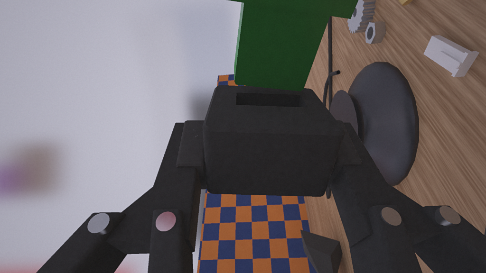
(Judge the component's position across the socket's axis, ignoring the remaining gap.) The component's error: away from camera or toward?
Away from the camera.
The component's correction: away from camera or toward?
Toward the camera.
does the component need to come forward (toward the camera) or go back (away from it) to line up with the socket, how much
forward, 4 mm
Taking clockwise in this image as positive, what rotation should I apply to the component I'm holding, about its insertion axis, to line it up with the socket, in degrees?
+3°
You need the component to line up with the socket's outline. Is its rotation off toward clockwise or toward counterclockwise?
It's off toward counterclockwise.
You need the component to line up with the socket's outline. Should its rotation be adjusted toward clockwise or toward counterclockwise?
It should be adjusted toward clockwise.
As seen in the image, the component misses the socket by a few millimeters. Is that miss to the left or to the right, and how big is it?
To the left, 2 mm
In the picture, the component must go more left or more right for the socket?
More right
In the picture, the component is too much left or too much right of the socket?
Too much left
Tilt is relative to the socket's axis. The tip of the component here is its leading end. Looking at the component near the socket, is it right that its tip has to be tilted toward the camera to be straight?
Yes
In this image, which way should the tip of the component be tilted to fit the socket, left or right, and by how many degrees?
Right, 7 degrees
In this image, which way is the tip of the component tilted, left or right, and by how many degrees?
Left, 7 degrees
